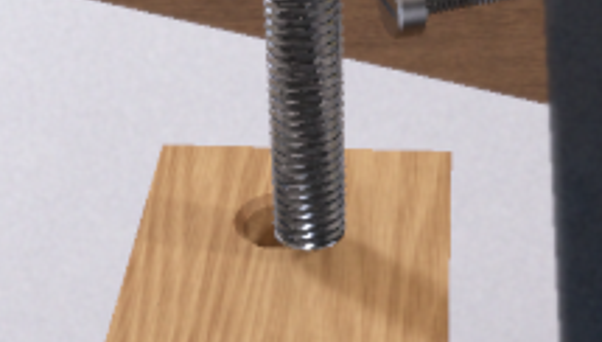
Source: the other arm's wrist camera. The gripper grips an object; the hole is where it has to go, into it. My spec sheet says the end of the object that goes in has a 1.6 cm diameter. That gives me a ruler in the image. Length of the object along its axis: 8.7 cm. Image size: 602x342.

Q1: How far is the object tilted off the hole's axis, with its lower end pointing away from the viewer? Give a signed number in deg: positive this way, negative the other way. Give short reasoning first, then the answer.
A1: If it were straight, the object would be seen about 51° from end-on
It's seen about 55° from end-on
Its top leans 55 - 51 = 4° away from the viewer, so its lower end points toward the viewer
Final answer: -4
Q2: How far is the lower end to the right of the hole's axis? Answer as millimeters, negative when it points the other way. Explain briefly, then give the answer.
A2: Lower end at x=310, y=232, hole at x=279, y=219
Gap along the axis ≈ 3.4 mm
Pushed straight in, it lands at x=310, y=244
Its miss has a component of 30.0 px to the right
Scale that way ≈ 4.52 px/mm
Offset = 30.0 / 4.52 = 6.6 mm
Final answer: 6.6
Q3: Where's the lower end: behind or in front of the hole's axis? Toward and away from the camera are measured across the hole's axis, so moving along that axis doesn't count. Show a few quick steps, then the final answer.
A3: Lower end at x=310, y=232, hole at x=279, y=219
Gap along the axis ≈ 3.4 mm
Pushed straight in, it lands at x=310, y=244
Its miss has a component of 26.6 px toward the viewer
Scale that way ≈ 2.82 px/mm
Offset = 26.6 / 2.82 = 9.4 mm
Final answer: In front
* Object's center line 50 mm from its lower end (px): x=303, y=31
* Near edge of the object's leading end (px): x=311, y=252
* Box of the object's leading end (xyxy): [277, 213, 343, 252]
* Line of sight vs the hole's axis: 52 degrees
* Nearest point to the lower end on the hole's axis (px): x=279, y=207
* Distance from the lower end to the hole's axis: 11.5 mm
